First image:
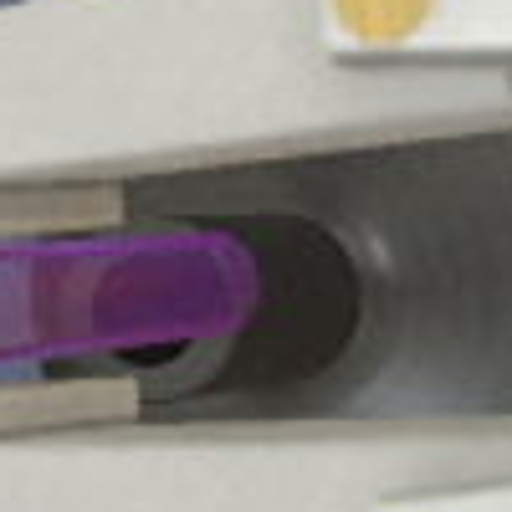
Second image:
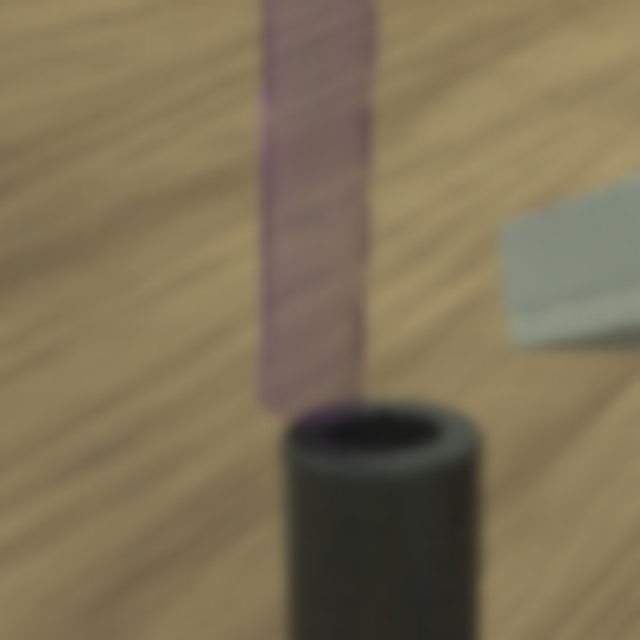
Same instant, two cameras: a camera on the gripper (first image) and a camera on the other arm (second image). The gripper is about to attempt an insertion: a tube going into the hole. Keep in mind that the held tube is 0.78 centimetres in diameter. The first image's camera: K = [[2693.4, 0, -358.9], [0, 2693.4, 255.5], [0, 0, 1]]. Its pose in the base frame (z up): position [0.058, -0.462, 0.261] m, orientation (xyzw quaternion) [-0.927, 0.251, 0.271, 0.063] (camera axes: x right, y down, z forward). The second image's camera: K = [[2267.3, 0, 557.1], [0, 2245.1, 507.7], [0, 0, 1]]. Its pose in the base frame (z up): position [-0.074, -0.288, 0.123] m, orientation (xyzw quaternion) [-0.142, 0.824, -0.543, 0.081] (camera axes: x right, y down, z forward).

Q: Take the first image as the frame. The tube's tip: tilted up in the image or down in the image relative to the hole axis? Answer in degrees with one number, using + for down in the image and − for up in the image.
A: 0
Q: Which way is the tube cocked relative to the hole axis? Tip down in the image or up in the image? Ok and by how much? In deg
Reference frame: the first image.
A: 0 degrees
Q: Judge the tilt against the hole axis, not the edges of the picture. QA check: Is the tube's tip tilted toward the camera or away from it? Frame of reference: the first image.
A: The tip is tilted 3° toward the camera.
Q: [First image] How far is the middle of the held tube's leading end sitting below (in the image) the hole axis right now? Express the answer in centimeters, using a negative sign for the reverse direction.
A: -0.16
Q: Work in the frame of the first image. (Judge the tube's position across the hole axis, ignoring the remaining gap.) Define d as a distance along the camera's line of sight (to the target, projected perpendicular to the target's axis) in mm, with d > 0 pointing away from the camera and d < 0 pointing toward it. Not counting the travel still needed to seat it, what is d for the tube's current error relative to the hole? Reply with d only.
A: -5.9
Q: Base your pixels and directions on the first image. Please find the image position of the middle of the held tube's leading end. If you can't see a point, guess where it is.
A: [211, 283]
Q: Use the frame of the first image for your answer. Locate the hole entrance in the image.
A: [145, 310]
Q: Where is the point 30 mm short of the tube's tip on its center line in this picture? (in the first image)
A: [29, 301]
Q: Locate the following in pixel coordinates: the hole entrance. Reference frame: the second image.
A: [382, 431]
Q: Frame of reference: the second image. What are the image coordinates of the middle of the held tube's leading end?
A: [311, 402]
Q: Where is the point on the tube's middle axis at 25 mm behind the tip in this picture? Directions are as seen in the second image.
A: [318, 70]
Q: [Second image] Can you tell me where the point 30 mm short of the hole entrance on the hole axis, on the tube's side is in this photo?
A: [377, 20]
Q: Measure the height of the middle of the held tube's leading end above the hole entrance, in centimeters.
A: 0.11 cm
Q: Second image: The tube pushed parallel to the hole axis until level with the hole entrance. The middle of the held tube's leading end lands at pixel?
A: [311, 415]
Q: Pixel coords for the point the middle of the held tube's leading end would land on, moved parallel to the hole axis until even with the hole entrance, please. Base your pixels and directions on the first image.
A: [216, 283]
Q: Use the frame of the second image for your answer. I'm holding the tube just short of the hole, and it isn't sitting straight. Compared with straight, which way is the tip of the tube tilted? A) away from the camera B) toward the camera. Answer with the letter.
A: A
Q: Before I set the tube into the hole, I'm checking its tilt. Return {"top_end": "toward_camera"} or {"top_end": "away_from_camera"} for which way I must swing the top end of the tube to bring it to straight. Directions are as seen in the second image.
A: {"top_end": "away_from_camera"}
